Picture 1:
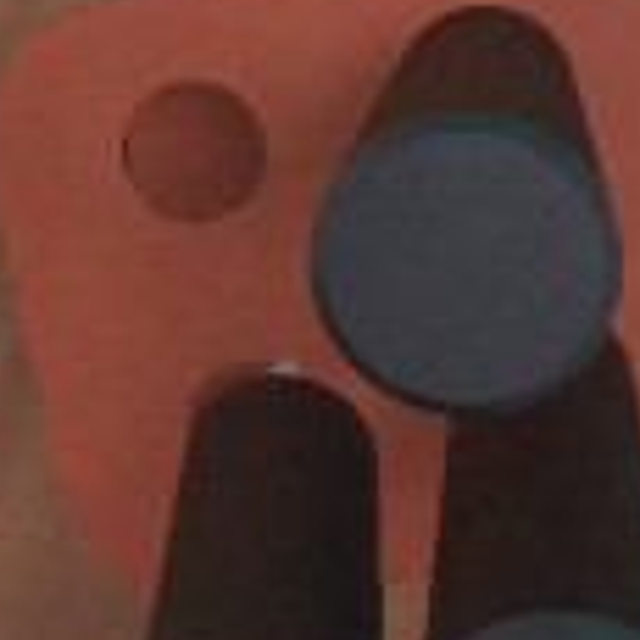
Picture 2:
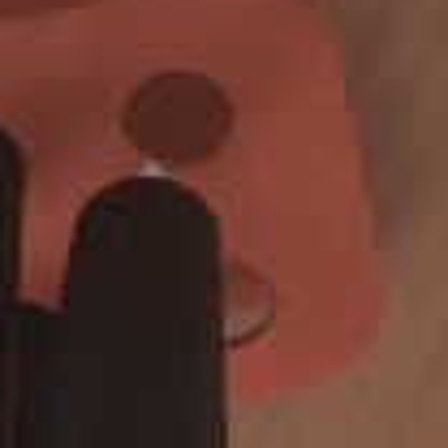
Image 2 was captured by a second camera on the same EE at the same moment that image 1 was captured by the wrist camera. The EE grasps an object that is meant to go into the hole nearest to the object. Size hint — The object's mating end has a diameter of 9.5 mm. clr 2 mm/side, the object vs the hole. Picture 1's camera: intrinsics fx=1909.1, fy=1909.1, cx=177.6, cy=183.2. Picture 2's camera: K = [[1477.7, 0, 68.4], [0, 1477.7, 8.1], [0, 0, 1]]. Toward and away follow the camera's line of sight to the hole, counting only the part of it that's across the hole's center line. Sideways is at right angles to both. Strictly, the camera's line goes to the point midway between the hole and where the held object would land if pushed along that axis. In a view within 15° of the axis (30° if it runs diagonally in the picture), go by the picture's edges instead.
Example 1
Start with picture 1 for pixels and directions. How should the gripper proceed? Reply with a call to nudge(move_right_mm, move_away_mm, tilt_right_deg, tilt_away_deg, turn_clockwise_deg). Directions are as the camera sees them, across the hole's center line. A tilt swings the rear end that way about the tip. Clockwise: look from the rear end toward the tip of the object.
nudge(-0.3, 7.0, -7, -5, 0)
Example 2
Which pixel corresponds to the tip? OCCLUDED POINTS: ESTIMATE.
(288, 368)
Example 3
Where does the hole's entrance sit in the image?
(256, 430)
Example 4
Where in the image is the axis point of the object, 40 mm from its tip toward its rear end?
(271, 572)
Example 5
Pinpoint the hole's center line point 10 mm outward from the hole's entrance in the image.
(241, 463)
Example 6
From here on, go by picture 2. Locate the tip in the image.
(152, 168)
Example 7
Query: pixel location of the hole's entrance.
(177, 120)
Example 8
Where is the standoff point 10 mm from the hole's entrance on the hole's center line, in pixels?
(183, 162)
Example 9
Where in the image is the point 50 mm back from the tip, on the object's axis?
(135, 386)
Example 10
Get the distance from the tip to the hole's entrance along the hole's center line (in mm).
0 mm
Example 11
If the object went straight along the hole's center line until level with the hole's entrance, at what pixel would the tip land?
(152, 167)
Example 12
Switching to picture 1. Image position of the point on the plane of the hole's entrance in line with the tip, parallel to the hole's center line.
(288, 367)
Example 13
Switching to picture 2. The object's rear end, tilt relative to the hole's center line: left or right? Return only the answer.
left
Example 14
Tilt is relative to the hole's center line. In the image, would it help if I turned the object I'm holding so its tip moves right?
No
